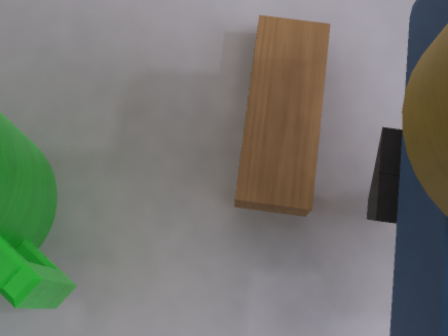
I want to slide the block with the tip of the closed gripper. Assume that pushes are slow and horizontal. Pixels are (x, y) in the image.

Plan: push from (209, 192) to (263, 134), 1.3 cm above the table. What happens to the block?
It slides, and turns counterclockwise by about 20° (seen from above).
